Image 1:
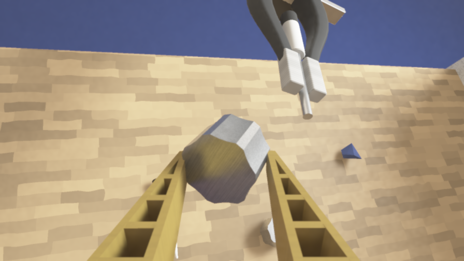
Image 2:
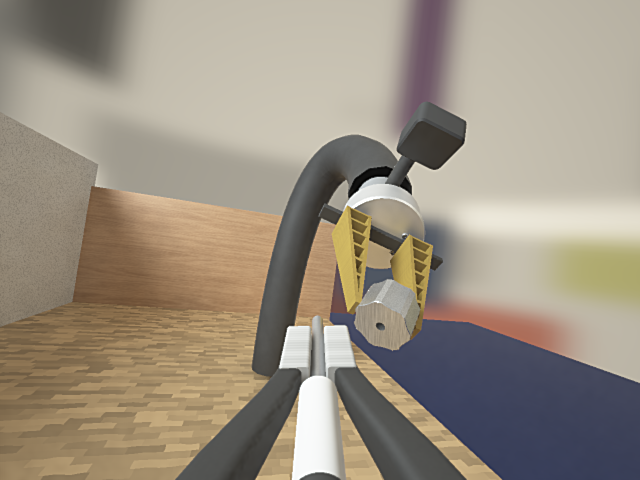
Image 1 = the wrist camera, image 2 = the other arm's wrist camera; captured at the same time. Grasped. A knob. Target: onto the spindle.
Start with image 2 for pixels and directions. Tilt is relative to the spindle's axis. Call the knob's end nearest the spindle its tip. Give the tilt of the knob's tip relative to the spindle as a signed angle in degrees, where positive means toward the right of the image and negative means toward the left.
-34°
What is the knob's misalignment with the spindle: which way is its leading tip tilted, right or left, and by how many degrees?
Left, 34 degrees
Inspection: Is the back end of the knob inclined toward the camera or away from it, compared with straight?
The back end is inclined 8° toward the camera.
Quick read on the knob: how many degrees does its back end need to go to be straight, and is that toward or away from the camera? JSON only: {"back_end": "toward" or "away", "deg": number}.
{"back_end": "away", "deg": 8}
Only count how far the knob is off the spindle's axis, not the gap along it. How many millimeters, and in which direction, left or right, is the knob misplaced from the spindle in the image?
29.5 mm, right
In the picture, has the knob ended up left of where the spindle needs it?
No
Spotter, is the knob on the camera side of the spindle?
No
